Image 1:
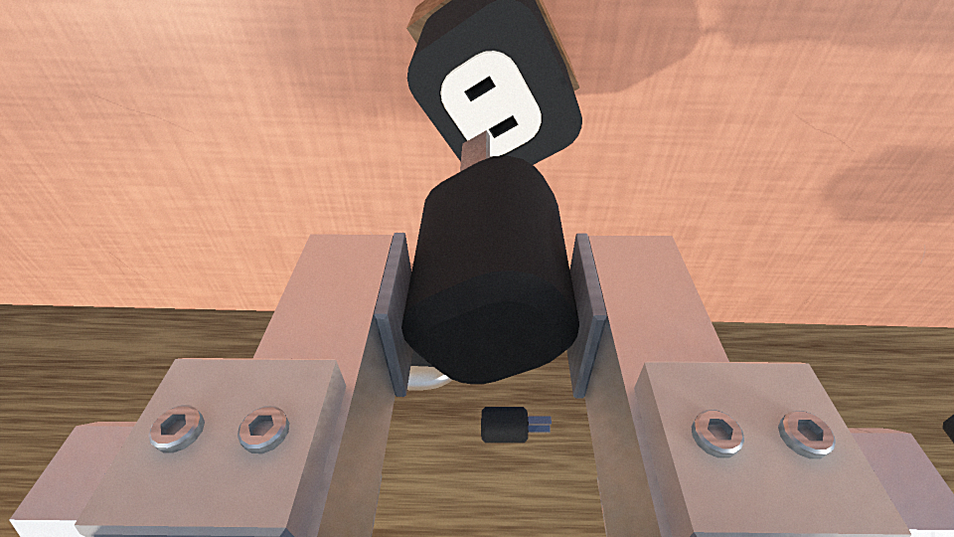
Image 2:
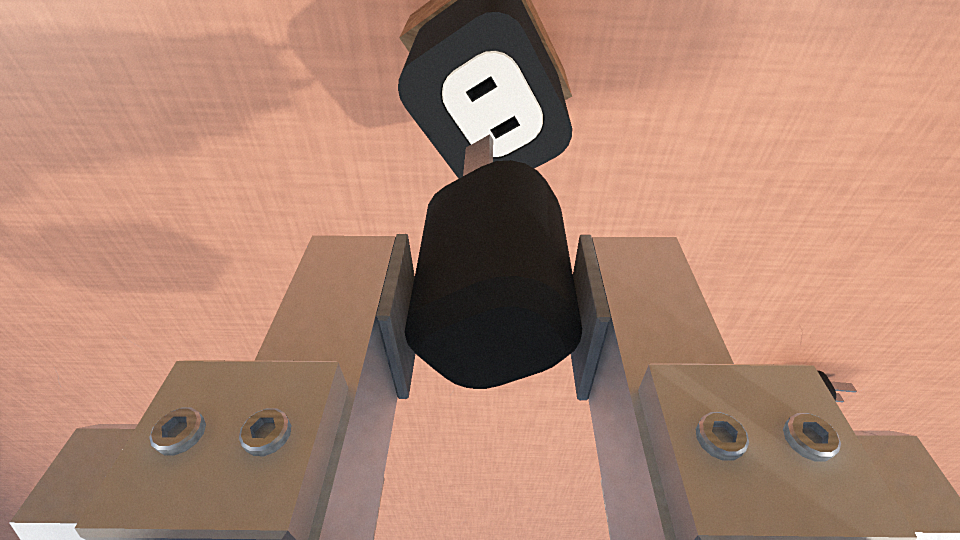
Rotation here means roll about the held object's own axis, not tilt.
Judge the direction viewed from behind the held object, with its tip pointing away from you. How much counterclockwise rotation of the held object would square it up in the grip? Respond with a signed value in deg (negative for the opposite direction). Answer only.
-31
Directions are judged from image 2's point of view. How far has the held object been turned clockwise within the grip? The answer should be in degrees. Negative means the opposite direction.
-31
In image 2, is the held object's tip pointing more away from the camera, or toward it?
away
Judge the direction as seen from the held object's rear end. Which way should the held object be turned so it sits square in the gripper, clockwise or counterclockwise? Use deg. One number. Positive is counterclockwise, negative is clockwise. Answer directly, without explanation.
-31
